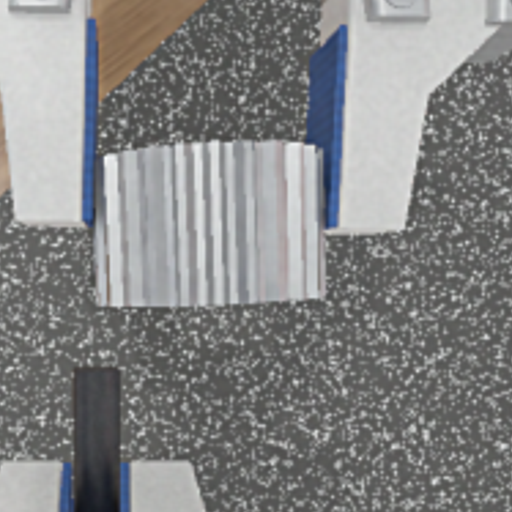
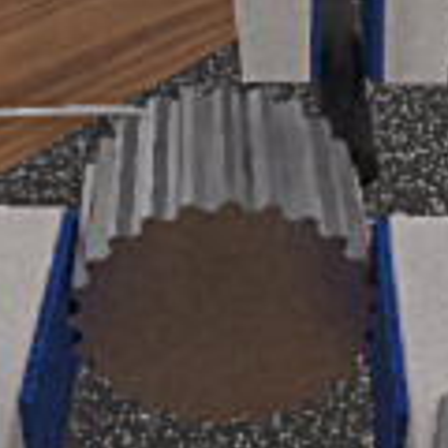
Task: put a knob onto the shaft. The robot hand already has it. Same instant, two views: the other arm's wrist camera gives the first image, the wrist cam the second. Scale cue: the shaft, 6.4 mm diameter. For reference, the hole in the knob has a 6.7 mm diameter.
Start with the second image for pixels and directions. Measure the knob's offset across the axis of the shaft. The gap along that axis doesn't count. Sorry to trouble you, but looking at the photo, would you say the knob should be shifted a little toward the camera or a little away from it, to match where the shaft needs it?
away

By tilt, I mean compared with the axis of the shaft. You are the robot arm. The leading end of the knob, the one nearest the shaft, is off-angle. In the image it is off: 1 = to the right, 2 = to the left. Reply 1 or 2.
2

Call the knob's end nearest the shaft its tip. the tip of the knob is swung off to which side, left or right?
left

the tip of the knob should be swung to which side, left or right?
right

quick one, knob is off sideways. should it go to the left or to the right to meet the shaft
to the right
